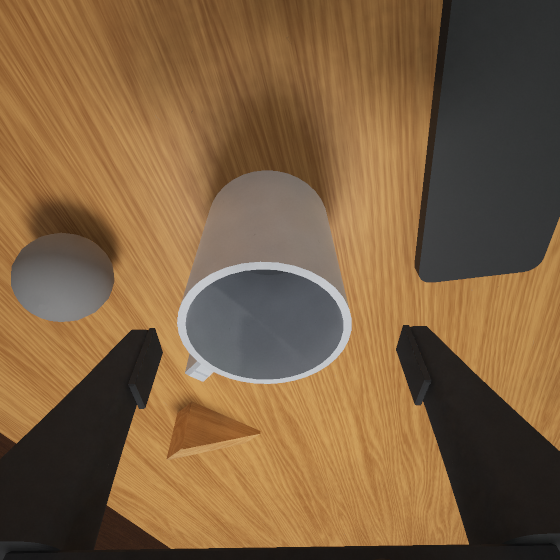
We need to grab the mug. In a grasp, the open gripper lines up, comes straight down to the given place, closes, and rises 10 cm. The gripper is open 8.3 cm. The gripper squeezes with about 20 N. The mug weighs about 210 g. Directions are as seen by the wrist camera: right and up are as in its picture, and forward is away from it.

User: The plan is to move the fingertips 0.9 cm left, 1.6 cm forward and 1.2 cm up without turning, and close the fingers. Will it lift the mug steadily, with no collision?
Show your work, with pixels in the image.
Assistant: Open fingertips: (150, 302) and (362, 299)
Their height above the table: 9.2 cm
Way in: clear.
Between the pads: nothing. They close 0.3 cm short of it.
Answer: No.
